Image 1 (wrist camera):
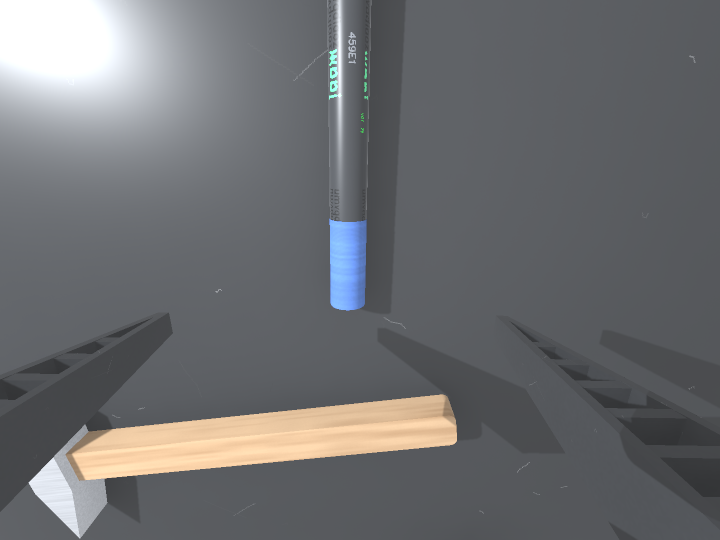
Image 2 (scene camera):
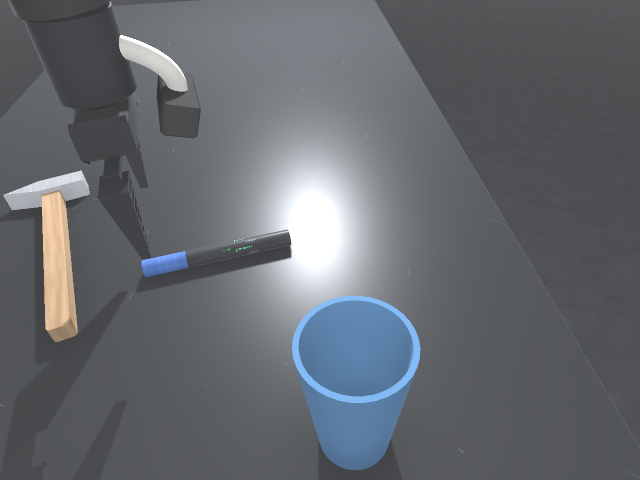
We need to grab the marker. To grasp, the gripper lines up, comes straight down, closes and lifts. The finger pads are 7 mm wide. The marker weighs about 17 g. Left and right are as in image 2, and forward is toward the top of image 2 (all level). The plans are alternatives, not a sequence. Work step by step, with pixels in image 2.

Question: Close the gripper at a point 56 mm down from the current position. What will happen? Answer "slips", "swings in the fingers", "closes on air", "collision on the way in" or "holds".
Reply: Open fingertips: (160, 232) and (165, 302)
Their height above the table: 6 mm
Way in: clear.
The fingers overlap it by 10 mm from their tips.
Width at the pads: 15 mm
Once gripped, the pads press on it head-on.
Weight: about 17 g
Center of mass: (218, 252), 53 mm horizontally from the middle of where it's gripped
The pads can hold that.
Answer: holds

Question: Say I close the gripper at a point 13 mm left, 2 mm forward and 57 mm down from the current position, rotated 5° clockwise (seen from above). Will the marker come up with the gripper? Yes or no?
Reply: Open fingertips: (153, 231) and (147, 302)
Their height above the table: 5 mm
Way in: clear.
The fingers overlap it by 11 mm from their tips.
Width at the pads: 15 mm
Once gripped, the pads press on it head-on.
Weight: about 17 g
Center of mass: (218, 252), 65 mm horizontally from the middle of where it's gripped
The pads can hold that.
Answer: Yes

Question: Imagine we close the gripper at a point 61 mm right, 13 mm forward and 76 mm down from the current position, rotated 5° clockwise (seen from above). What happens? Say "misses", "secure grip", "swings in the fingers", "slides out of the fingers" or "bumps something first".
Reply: Open fingertips: (228, 236) and (235, 305)
Their height above the table: -14 mm
Way in: a finger hits the table at (237, 296).
Answer: bumps something first

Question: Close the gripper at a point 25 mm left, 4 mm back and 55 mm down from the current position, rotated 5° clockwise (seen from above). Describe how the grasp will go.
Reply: Open fingertips: (139, 234) and (130, 306)
Their height above the table: 7 mm
Way in: clear.
Between the pads: nothing. They close 5 mm to the side of it.
Answer: The fingers miss it, and close on air.

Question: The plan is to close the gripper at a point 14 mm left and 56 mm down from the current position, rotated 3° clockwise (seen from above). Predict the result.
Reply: Open fingertips: (148, 232) and (146, 303)
Their height above the table: 7 mm
Way in: clear.
The fingers overlap it by 10 mm from their tips.
Width at the pads: 15 mm
Once gripped, the pads press on it head-on.
Weight: about 17 g
Center of mass: (218, 252), 68 mm horizontally from the middle of where it's gripped
The pads can hold that.
Answer: It's held firmly, and lifts cleanly.

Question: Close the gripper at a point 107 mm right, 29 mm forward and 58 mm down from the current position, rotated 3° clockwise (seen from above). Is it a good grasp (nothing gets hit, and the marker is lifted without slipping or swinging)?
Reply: Open fingertips: (269, 212) and (287, 276)
Their height above the table: 4 mm
Way in: clear.
The fingers overlap it by 12 mm from their tips.
Width at the pads: 15 mm
Once gripped, the pads press on it head-on.
Weight: about 17 g
Center of mass: (218, 252), 58 mm horizontally from the middle of where it's gripped
The pads can hold that.
Answer: Yes.
